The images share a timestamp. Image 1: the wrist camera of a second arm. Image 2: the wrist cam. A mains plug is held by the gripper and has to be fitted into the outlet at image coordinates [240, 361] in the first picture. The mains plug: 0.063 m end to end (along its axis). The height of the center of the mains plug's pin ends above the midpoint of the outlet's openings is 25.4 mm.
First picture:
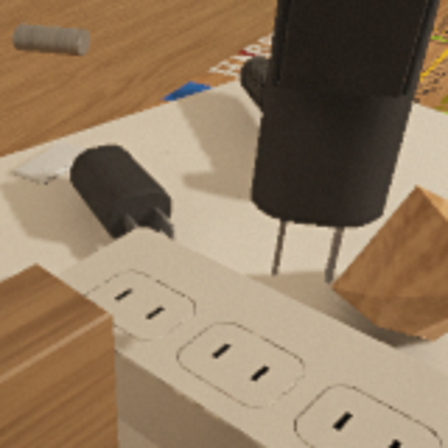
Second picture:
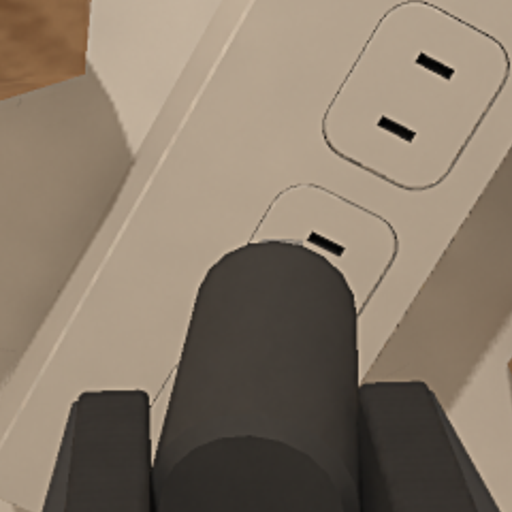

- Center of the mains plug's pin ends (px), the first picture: (301, 274)
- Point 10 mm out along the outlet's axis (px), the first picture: (244, 333)
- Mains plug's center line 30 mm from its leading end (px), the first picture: (326, 151)
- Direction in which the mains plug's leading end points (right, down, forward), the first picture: [-0.02, 0.82, 0.57]
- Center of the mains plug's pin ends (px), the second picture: (282, 280)
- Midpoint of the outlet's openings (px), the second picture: (308, 273)
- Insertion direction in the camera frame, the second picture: [-0.03, -0.26, 0.97]
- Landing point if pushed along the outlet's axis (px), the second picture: (268, 215)
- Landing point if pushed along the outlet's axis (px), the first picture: (285, 351)
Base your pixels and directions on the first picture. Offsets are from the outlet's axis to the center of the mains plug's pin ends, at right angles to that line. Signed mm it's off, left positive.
-11.2 mm
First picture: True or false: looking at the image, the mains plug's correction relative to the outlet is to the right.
False
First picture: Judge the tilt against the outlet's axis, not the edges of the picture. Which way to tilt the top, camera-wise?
Toward the camera.
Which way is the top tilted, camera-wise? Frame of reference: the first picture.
Away from the camera.
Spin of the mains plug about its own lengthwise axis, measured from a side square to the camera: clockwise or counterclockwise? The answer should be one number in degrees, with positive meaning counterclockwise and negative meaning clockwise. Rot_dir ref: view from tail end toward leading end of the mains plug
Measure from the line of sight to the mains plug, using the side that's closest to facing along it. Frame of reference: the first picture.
3
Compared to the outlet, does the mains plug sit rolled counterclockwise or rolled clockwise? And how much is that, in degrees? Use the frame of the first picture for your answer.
Counterclockwise, 30°
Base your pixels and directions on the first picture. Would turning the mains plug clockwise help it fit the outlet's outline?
Yes.
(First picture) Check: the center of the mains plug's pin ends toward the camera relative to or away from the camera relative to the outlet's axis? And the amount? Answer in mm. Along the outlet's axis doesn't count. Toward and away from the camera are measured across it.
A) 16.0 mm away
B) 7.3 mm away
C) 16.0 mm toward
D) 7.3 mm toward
B
